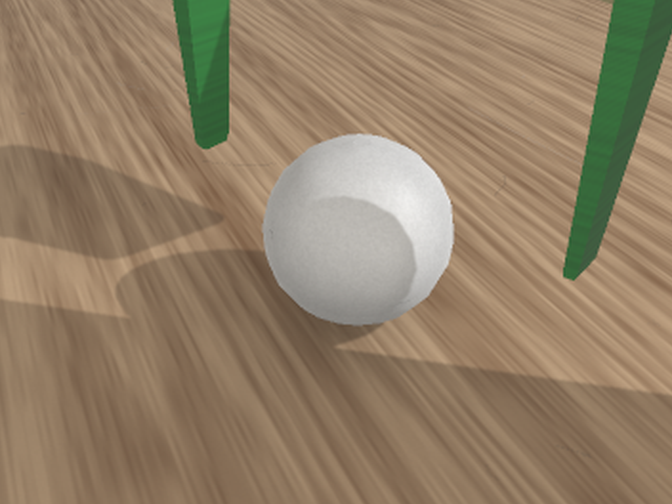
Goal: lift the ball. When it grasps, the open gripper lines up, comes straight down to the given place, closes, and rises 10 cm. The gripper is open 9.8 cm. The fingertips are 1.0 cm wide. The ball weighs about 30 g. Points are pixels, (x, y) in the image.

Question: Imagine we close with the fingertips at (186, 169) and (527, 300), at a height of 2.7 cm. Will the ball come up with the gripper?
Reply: Yes
